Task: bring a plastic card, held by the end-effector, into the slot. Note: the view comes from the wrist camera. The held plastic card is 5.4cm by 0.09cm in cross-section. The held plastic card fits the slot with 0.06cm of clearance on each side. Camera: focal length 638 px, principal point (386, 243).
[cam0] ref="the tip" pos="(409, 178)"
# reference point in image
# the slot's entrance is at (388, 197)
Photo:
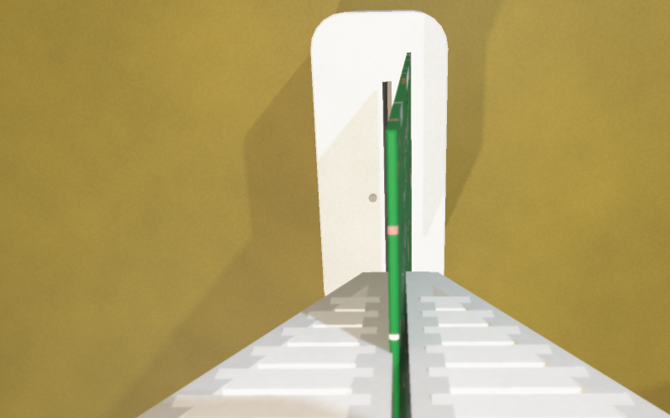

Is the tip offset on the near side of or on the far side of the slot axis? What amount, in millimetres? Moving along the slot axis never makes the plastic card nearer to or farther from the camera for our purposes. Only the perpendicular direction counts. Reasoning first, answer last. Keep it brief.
Tip at (409, 178), slot at (388, 197)
Gap along the axis ≈ 10.5 mm
Pushed straight in, it lands at (409, 166)
Its miss has a component of 32.2 px to the near side
Scale that way ≈ 4.03 px/mm
Offset = 32.2 / 4.03 = 8.0 mm
So: Near side, 8.0 mm
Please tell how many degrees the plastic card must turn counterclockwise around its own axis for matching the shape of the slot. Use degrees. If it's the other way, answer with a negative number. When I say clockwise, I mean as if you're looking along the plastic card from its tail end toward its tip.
0
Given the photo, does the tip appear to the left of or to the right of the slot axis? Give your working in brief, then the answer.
Tip at (409, 178), slot at (388, 197)
Gap along the axis ≈ 10.5 mm
Pushed straight in, it lands at (409, 166)
Its miss has a component of 19.1 px right
Scale that way ≈ 4.16 px/mm
Offset = 19.1 / 4.16 = 4.6 mm
So: Right
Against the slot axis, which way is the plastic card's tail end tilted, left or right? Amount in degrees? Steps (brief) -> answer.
Tip at (409, 178)
50 mm back along its center line: (404, 264)
If it were straight, that would be at (410, 264)
The difference has a component of 6.1 px left
At about 6.69 px/mm, that's 6.1 / 6.69 = 0.9 mm
Its tail end leans asin(0.9 / 50) = 1° that way, so its tip points right
So: Left, 1 deg
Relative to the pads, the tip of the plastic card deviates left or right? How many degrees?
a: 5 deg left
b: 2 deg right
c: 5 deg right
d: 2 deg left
b
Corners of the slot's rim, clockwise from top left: (382, 82), (391, 82), (394, 299), (386, 299)
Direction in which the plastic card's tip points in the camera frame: [0.05, -0.36, 0.93]
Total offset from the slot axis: 9.2 mm
